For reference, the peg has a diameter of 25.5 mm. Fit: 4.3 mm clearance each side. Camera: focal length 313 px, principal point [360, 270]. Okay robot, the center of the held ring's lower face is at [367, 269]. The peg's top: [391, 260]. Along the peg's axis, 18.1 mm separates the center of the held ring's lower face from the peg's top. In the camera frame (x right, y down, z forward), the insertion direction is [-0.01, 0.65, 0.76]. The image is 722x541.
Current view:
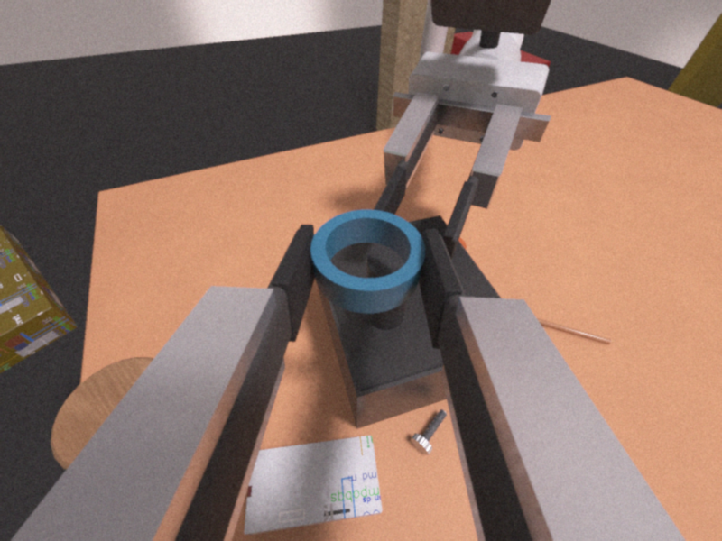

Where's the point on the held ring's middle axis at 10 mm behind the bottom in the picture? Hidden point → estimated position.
[367, 253]
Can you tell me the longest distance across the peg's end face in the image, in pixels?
49 px
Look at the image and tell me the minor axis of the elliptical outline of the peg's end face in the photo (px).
35 px
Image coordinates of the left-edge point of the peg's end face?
[367, 258]
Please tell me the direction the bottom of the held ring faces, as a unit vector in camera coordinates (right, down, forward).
[-0.01, 0.65, 0.76]
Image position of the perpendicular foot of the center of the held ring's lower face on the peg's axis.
[394, 234]
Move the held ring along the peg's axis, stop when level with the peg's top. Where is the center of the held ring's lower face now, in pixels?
[366, 294]
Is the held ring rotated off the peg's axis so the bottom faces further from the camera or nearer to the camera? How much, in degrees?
0°
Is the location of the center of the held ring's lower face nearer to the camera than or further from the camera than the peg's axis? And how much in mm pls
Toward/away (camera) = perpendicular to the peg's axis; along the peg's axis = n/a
Nearer, 23.7 mm
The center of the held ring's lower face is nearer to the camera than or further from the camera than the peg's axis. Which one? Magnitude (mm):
Nearer, 23.7 mm
